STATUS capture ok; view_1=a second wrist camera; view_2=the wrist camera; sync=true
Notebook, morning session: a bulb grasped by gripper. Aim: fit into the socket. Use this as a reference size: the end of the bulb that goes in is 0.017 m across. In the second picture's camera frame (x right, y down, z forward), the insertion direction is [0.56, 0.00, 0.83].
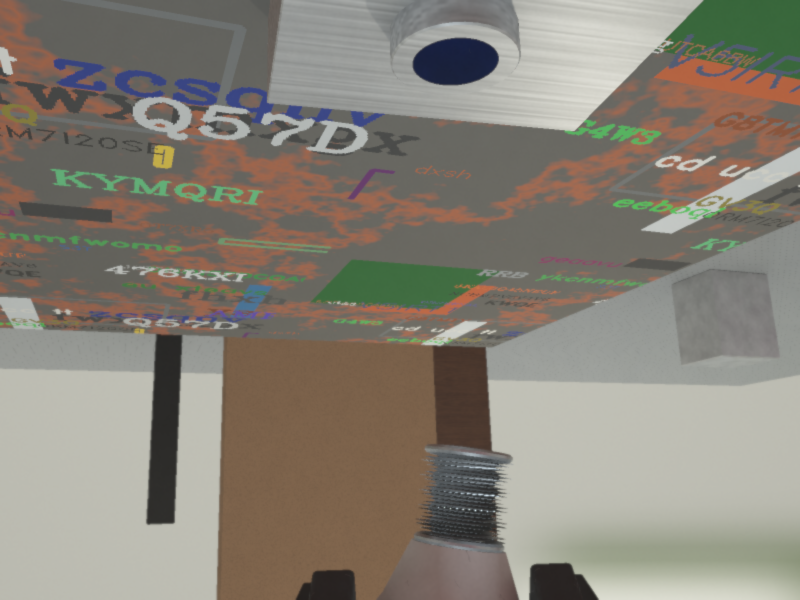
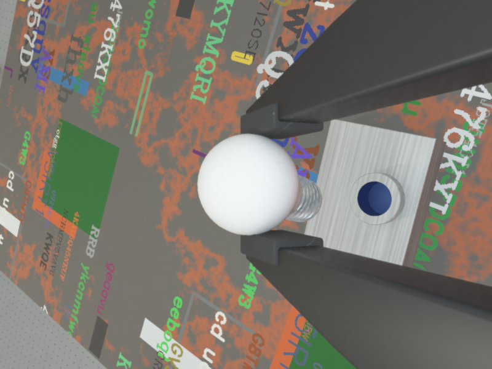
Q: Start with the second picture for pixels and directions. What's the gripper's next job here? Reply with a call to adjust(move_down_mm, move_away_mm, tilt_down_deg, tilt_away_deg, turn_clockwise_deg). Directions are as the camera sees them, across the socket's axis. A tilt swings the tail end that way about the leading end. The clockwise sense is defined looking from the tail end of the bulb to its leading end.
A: adjust(1.5, 0.1, 9, 0, 0)
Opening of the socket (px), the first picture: [455, 62]
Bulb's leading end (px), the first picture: [468, 449]
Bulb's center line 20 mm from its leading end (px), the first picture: [456, 563]
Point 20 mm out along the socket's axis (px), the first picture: [460, 150]
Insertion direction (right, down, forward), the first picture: [-0.03, -0.97, 0.25]
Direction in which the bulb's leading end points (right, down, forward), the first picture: [0.13, -0.96, 0.23]
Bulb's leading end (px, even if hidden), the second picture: [302, 200]
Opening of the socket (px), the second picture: [374, 198]
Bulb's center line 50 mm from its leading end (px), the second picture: [222, 176]
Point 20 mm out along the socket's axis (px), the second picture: [360, 199]
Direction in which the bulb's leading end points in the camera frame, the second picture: [0.57, 0.16, 0.81]
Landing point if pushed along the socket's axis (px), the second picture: [374, 195]
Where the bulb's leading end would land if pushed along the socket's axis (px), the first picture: [448, 63]
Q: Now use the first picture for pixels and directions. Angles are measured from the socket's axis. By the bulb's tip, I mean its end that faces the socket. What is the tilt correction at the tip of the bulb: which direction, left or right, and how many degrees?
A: Left, 9°
